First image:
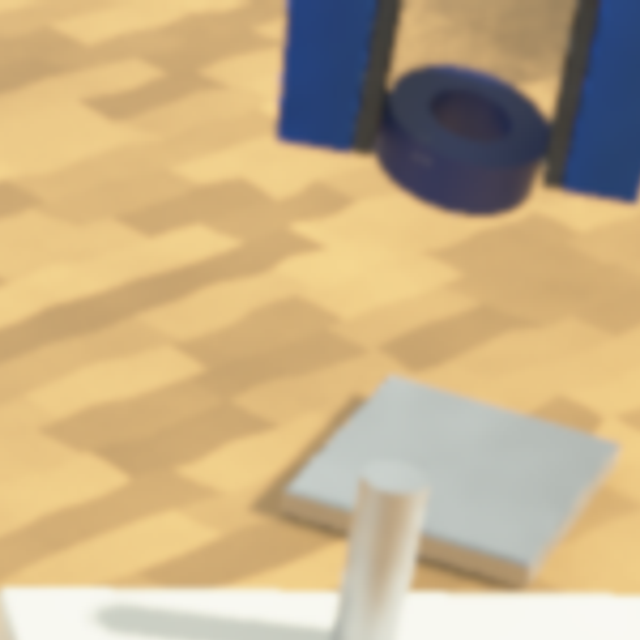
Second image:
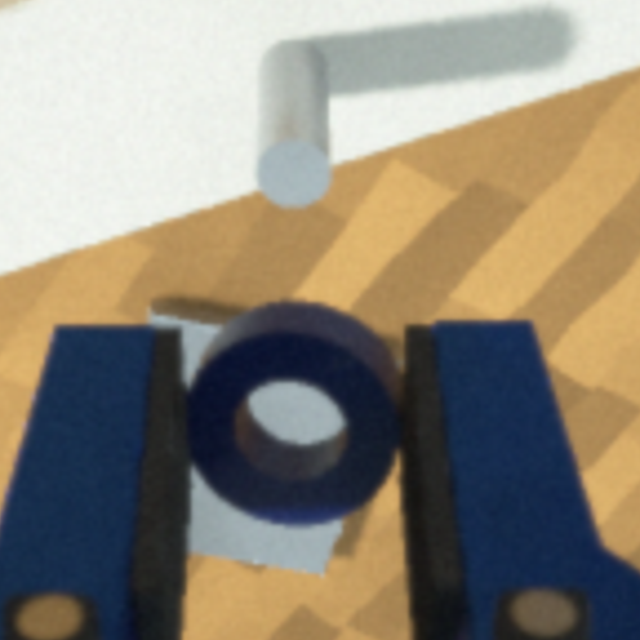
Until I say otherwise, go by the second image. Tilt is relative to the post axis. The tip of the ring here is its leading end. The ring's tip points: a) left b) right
b
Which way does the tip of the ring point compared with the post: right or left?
Right
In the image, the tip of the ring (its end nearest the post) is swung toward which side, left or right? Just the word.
right
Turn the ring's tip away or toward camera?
toward
